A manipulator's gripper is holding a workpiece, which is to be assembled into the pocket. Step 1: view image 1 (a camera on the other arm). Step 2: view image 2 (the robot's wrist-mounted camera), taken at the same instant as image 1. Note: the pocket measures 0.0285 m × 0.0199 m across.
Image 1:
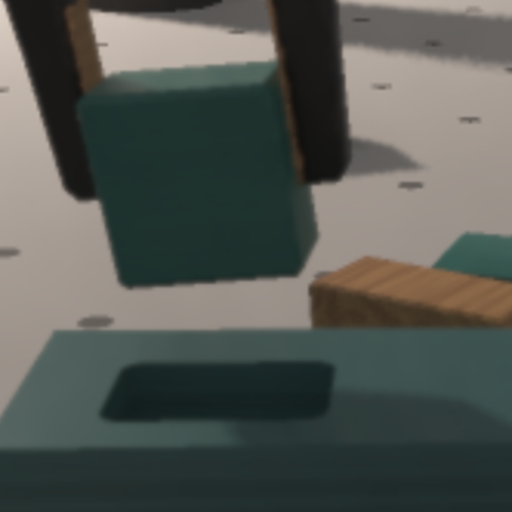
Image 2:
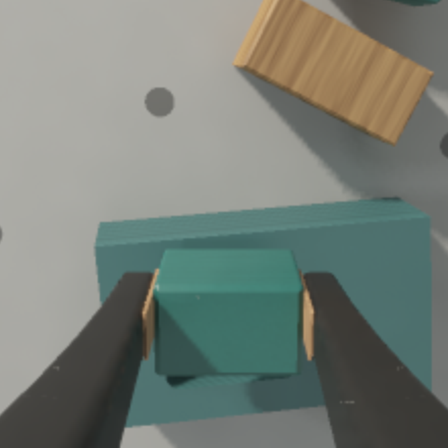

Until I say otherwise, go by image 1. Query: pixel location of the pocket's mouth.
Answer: [221, 390]
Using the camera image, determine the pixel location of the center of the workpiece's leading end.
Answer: [223, 266]
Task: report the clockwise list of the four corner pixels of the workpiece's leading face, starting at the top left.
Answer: [153, 256], [313, 244], [297, 276], [127, 289]
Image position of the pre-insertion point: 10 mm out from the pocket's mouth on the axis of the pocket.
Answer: [214, 318]
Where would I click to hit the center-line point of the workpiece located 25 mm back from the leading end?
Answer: [185, 80]
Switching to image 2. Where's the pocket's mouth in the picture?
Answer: [230, 339]
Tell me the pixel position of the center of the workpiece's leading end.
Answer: [228, 288]
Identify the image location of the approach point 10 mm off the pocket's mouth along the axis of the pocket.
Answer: [235, 356]
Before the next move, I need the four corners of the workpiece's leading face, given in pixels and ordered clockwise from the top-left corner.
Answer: [169, 252], [288, 253], [286, 322], [170, 322]
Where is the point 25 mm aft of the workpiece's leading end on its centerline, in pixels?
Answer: [228, 331]
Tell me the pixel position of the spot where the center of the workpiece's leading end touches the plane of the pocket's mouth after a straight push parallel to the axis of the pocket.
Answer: [222, 271]
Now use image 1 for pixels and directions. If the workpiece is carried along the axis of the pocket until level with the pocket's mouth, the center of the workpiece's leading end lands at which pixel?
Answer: [231, 348]
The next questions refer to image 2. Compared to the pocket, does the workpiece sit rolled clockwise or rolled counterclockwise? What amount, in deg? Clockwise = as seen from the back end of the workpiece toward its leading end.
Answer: Clockwise, 4.2 degrees
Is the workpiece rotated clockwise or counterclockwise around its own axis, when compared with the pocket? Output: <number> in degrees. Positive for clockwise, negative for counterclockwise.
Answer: 4.2
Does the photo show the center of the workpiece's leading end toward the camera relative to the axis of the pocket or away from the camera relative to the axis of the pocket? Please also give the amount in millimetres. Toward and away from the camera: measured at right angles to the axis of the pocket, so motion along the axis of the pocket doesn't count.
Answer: Toward, 14.6 mm
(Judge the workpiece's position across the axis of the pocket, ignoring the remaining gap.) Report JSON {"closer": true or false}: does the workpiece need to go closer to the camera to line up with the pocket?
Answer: {"closer": false}
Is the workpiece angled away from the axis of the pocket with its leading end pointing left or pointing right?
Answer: Right
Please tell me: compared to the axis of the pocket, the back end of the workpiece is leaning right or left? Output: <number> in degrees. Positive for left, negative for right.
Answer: 5.7
